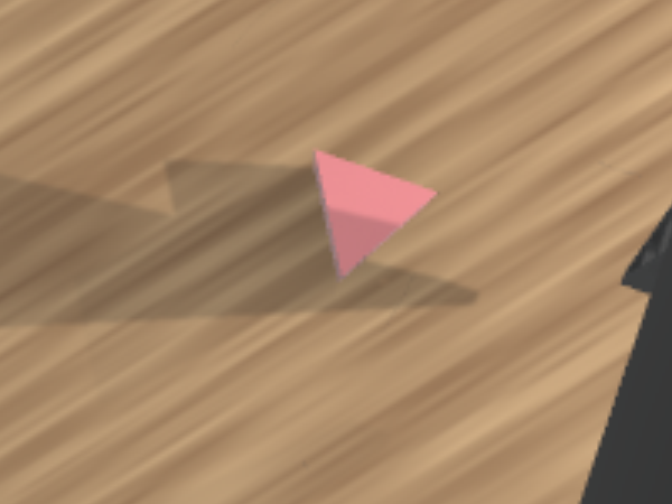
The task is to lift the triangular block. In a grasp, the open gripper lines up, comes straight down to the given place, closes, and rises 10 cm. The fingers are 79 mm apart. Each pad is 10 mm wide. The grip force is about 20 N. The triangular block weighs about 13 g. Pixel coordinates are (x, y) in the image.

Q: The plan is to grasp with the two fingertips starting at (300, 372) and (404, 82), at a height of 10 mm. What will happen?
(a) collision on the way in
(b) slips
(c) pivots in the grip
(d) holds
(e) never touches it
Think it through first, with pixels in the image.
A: Way in: clear.
The fingers overlap it by 24 mm from their tips.
Width at the pads: 26 mm
Once gripped, the pads press on it head-on.
Weight: about 13 g
Center of mass: (361, 212), 5 mm horizontally from the middle of where it's gripped
The pads can hold that.
Answer: d
